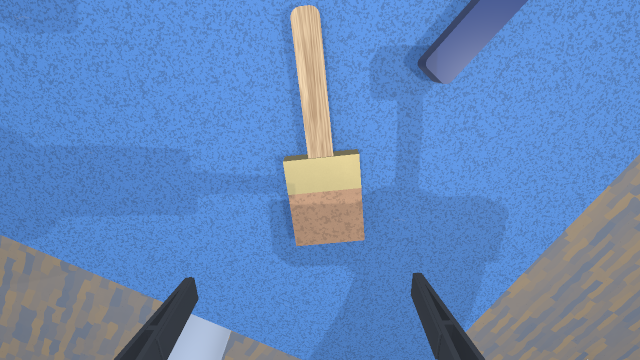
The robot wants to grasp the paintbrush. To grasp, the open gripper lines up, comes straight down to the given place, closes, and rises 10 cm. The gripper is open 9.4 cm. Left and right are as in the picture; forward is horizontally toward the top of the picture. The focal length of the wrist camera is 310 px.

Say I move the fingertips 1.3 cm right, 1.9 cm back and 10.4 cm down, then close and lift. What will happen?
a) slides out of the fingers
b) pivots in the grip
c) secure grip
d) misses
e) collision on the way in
c
